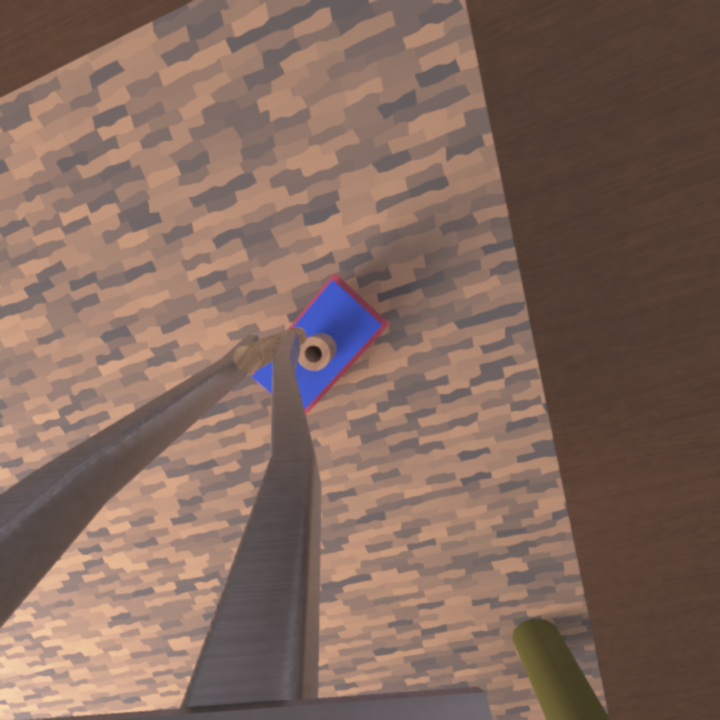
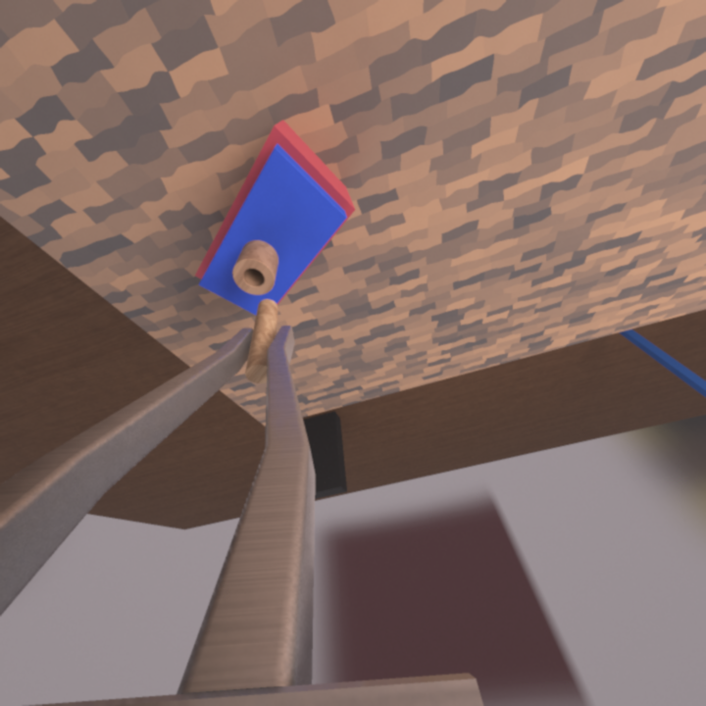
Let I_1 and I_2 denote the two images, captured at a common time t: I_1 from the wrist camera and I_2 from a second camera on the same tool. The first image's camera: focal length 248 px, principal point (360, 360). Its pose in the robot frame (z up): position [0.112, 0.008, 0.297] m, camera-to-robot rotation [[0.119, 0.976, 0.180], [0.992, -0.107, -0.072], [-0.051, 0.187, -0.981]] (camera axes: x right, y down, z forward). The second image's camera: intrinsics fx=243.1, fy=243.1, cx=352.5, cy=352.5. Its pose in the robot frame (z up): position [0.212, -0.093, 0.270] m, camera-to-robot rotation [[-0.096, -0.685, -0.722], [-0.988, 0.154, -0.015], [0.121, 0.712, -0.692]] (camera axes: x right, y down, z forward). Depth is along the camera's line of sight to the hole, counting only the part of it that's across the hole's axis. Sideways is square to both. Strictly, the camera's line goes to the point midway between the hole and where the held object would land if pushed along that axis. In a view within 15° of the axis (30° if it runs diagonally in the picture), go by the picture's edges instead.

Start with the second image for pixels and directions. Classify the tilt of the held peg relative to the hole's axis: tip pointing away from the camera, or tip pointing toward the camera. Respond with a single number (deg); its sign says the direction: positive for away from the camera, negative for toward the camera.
6
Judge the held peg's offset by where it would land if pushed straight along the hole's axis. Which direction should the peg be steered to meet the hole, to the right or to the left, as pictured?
It should be steered to the left.
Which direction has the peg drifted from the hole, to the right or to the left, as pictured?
It has drifted to the right.
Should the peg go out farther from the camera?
No
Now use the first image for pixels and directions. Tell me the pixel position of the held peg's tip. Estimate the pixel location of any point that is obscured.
(297, 335)
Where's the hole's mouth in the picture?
(313, 353)
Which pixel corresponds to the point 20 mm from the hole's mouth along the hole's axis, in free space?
(306, 358)
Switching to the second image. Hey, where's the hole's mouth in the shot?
(253, 278)
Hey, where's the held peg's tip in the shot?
(268, 307)
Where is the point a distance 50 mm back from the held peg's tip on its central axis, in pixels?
(261, 357)
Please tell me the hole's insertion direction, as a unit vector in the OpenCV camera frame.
[-0.12, -0.71, 0.69]
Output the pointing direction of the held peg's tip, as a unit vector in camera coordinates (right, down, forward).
[-0.19, -0.65, 0.74]
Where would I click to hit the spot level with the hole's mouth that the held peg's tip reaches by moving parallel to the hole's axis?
(270, 296)
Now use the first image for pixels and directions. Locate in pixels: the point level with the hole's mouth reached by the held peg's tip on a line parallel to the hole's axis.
(302, 334)
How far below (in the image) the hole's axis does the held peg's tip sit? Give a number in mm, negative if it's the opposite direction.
-16.3
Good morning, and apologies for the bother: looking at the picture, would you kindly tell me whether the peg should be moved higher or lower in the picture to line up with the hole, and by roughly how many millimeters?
Lower, by 16.3 mm
